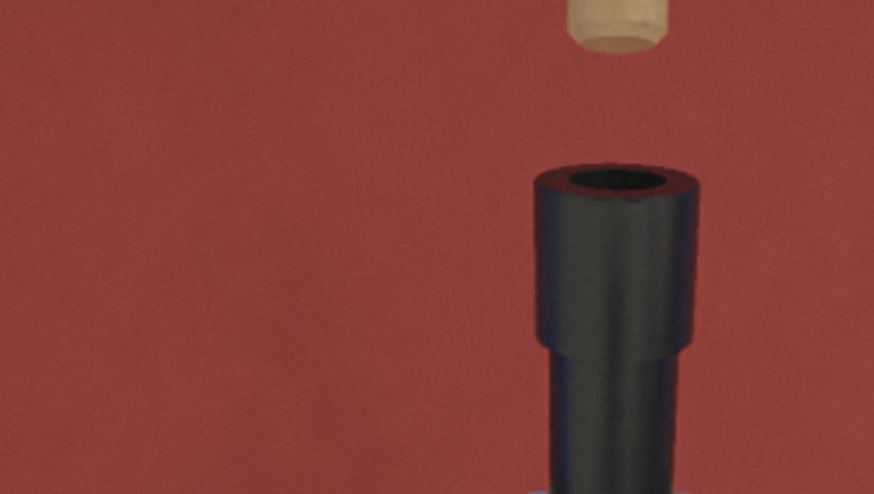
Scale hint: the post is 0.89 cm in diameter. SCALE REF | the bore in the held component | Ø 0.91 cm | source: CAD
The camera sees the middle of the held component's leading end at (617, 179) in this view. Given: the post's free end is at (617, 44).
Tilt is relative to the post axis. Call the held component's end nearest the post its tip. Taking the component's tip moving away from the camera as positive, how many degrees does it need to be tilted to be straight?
18°
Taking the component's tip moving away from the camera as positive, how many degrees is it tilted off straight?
-18°
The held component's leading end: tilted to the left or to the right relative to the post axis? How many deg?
Right, 1°
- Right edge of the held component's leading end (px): (701, 181)
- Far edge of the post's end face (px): (617, 53)
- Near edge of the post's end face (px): (617, 35)
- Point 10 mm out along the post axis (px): (617, 157)
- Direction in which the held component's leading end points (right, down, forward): [0.02, -0.93, -0.37]
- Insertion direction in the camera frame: [0.00, -1.00, -0.06]
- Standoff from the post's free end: 11.8 mm
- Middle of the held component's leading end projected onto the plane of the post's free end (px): (617, 49)
